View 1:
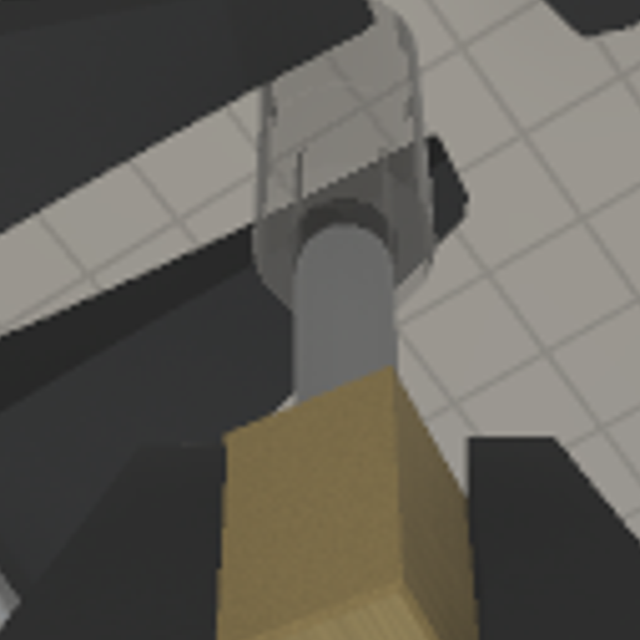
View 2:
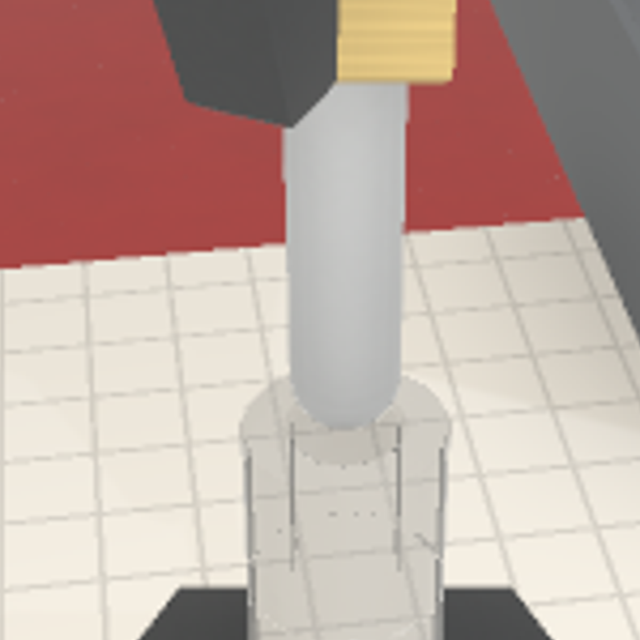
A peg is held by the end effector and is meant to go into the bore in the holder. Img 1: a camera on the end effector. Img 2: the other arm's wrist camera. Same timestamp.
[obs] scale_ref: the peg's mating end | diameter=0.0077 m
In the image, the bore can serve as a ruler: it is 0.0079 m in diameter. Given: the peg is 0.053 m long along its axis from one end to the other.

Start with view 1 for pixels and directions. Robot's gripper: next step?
It's lined up and straight, so guide it straight in.
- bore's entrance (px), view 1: (343, 245)
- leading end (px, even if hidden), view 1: (344, 250)
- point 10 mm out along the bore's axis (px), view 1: (345, 311)
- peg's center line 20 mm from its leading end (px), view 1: (346, 389)
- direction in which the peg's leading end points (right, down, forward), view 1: [-0.01, -0.48, 0.88]
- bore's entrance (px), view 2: (345, 425)
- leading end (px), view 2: (345, 416)
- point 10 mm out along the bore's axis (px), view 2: (345, 308)
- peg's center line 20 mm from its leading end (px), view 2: (344, 169)
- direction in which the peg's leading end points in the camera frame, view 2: [0.00, 0.79, 0.61]
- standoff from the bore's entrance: 0.8 mm
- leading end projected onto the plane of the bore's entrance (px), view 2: (345, 425)
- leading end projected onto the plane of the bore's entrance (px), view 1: (344, 245)

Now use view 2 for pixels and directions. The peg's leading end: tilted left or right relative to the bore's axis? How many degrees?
0°

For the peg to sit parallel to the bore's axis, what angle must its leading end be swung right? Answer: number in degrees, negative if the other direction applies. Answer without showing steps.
0
